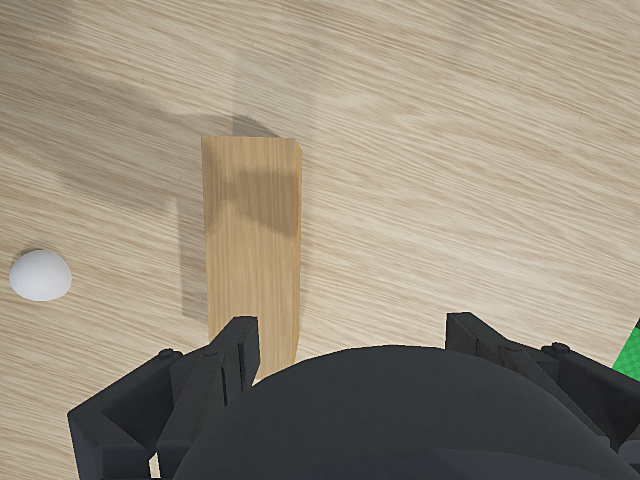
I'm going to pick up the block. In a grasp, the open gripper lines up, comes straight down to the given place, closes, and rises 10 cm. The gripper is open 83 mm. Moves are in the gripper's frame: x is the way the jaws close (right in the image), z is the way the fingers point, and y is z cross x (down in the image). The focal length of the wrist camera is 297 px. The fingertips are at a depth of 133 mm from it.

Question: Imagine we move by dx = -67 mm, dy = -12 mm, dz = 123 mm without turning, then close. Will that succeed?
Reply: Yes.

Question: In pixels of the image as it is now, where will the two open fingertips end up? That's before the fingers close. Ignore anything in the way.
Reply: [212, 255] and [309, 253]

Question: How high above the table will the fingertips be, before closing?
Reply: 21 mm

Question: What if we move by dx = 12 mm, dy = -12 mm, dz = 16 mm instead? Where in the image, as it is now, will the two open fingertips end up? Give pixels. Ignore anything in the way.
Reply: [289, 301] and [458, 298]

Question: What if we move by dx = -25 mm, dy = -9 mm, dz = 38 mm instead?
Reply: [230, 293] and [375, 290]

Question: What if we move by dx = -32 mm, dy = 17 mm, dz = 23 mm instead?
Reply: [211, 349] and [366, 346]

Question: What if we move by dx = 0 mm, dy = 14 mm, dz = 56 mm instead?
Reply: [279, 315] and [409, 313]

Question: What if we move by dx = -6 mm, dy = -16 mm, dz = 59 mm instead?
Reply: [268, 270] and [399, 268]

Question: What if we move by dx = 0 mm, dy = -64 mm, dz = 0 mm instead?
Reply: [249, 196] and [452, 190]

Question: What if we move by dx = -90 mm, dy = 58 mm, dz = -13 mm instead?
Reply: [60, 478] and [244, 477]
